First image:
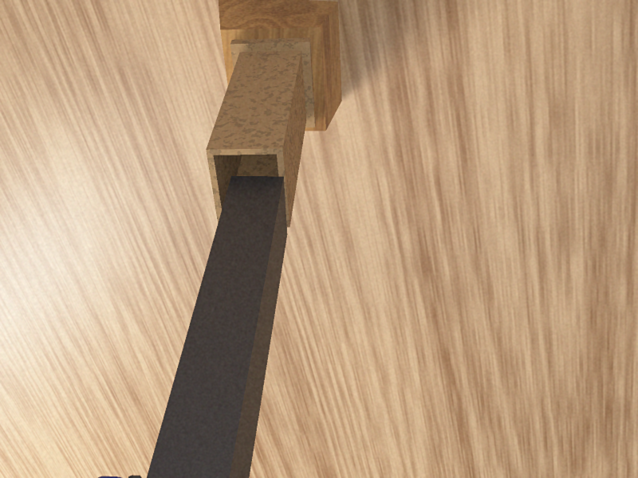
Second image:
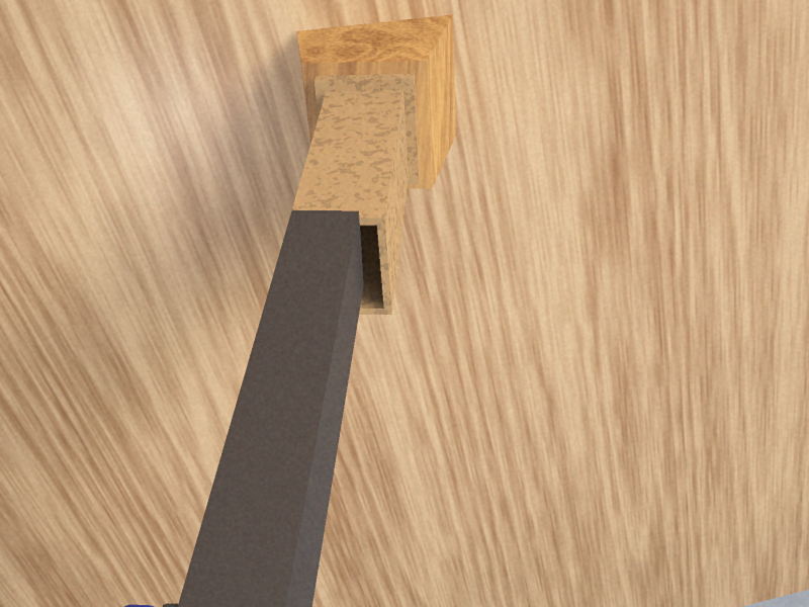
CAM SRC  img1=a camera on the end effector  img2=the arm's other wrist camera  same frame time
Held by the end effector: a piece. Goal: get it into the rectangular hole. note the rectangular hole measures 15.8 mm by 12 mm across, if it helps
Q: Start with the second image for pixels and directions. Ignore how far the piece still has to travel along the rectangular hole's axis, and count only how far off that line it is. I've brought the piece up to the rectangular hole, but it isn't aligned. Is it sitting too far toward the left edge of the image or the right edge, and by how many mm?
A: The left edge, 2.7 mm
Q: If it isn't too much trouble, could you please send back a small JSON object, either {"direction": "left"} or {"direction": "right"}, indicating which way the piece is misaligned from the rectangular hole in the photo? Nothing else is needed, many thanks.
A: {"direction": "left"}
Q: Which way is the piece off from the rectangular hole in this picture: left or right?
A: left
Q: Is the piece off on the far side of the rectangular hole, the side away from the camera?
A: No
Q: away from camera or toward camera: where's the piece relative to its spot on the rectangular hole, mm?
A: toward camera, 3.1 mm
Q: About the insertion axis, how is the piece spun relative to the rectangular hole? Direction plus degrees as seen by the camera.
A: CW 2°
